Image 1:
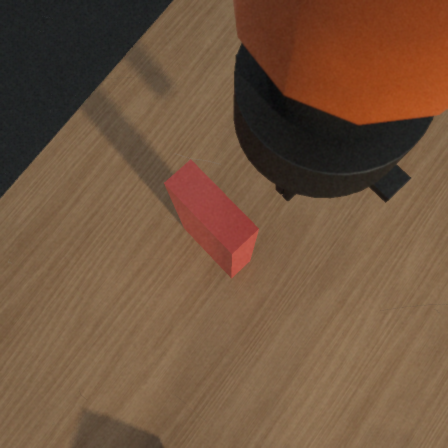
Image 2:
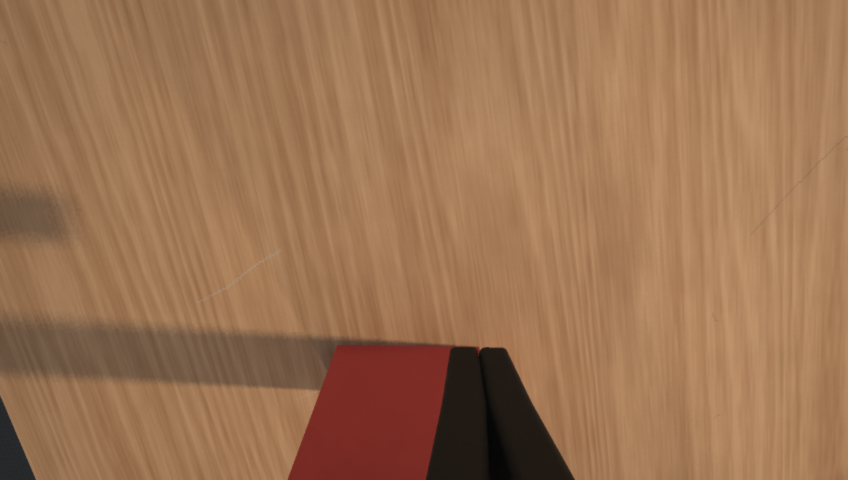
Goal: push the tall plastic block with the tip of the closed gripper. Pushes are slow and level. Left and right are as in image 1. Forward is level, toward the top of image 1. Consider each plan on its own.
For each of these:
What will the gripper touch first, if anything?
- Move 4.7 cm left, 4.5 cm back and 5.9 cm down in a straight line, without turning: The tall plastic block
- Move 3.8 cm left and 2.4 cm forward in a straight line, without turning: Nothing
